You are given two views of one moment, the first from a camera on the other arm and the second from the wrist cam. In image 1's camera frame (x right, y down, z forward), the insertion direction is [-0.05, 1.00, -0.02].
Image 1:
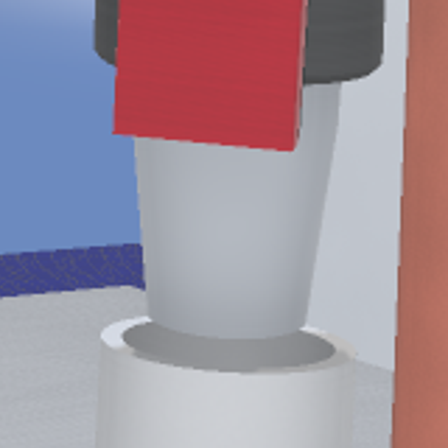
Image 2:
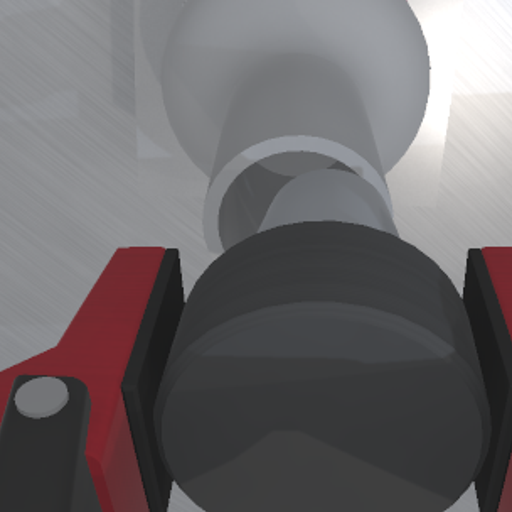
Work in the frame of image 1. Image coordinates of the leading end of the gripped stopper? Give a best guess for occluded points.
(226, 316)

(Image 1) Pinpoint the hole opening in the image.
(228, 342)

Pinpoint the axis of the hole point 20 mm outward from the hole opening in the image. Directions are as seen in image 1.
(237, 164)

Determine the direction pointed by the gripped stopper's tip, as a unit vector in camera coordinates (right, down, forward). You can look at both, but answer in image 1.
[-0.04, 1.00, 0.04]

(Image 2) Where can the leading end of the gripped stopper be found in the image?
(328, 226)

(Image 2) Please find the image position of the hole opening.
(298, 225)

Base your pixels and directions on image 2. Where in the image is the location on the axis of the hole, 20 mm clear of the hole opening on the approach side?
(299, 299)

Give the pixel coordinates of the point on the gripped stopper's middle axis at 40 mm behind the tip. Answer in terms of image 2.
(322, 408)

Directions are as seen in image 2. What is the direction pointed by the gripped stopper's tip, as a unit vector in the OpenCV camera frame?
[0.02, -0.49, 0.87]

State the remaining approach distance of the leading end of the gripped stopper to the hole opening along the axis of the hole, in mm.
1.9 mm

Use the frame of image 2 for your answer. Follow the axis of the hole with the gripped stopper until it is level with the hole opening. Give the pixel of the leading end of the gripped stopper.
(328, 220)

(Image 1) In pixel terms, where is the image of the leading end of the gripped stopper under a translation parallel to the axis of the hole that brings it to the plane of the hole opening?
(225, 332)

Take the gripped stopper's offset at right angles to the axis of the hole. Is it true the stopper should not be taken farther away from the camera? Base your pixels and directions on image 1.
Yes

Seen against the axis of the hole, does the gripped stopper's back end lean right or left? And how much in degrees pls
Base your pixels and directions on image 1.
left, 1°

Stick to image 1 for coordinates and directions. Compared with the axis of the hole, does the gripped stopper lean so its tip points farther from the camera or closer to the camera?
farther

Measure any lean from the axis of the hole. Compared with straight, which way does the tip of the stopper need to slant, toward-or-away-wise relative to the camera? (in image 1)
Toward the camera

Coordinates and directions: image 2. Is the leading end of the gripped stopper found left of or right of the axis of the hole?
right

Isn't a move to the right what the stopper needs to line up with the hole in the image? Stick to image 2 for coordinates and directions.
No
